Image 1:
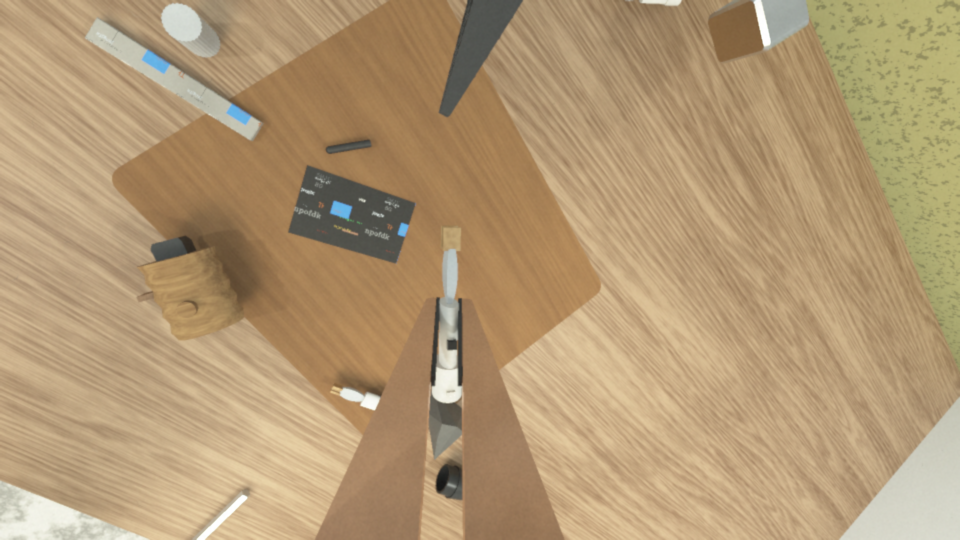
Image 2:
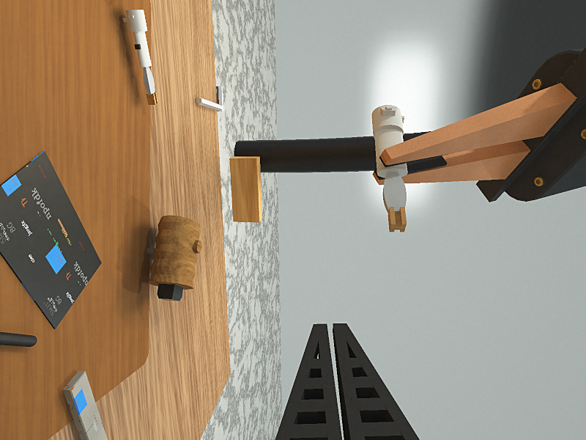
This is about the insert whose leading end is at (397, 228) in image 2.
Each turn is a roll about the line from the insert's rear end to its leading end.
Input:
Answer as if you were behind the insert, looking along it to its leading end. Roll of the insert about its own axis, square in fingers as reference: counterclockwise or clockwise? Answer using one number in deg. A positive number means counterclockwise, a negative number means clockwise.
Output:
-12
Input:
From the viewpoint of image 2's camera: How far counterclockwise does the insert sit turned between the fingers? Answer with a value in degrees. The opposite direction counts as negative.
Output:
12
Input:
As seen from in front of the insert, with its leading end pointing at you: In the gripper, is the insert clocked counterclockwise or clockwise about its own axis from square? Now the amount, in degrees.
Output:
Counterclockwise, 12 deg
